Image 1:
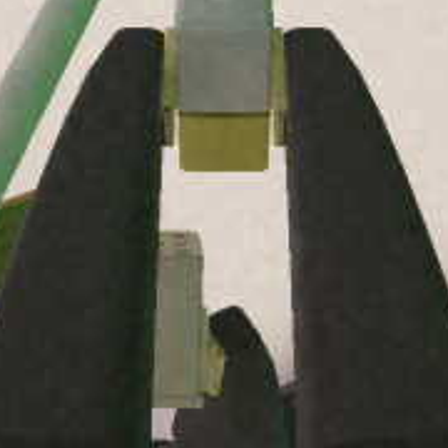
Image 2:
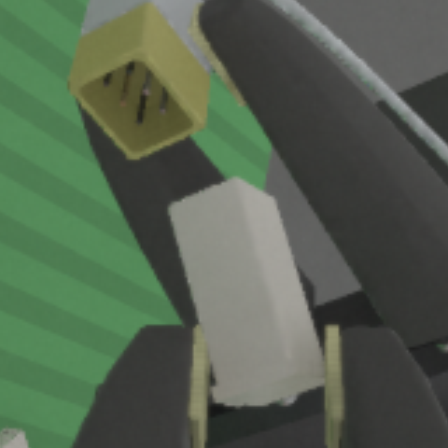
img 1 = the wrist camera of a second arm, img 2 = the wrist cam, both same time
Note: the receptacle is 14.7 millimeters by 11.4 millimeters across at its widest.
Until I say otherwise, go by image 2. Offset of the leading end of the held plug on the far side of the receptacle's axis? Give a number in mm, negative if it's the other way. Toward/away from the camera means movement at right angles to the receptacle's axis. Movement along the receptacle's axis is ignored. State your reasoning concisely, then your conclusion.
Image 2: tip at [222, 201], receptacle at [136, 107]
Image 1: tip at [168, 242], receptacle at [224, 135]
Let g be the gap along the axis, d the offset away from image 2's camera, and s the offset to the right in image 2
s ≈ 13.6 mm
In image 2 it looks 10.6 mm out along the axis: 0.64 g + 0.77 d - 0.05 s = 10.6
In image 1 it looks -9.2 mm across the axis (right is positive): 0.63 d - 0.78 s = -9.2
Solving: g = 14.9 mm, d = 2.2 mm
Answer: 2.2

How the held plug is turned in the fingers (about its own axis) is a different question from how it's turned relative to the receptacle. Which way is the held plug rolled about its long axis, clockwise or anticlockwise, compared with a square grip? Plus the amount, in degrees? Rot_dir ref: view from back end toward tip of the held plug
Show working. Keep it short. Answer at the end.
Across its tip, its midline runs from [187, 216] to [257, 186]
Square in the fingers, that would run from [183, 212] to [260, 191]
So it's rolled about 22° anticlockwise
Answer: 22° anticlockwise

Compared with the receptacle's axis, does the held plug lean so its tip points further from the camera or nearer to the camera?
Nearer

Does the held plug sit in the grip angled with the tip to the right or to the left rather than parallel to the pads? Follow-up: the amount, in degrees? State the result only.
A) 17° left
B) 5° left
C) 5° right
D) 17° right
A

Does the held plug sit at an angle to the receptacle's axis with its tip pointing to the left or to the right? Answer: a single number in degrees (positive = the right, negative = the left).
-21

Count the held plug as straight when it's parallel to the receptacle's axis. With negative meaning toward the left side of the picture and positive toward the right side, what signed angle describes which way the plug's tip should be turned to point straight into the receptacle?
+21°

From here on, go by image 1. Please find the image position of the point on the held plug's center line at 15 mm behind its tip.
[167, 325]

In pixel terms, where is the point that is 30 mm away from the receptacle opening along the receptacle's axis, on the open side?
[224, 251]

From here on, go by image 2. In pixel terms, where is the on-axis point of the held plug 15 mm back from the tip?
[252, 304]

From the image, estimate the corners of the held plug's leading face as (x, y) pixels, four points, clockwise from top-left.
[164, 205], [236, 175], [276, 197], [208, 225]

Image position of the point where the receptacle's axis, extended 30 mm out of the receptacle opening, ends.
[111, 258]

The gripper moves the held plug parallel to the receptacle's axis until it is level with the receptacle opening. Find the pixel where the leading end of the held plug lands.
[227, 130]

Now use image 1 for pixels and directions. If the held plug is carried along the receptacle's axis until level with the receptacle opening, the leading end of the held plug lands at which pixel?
[164, 180]
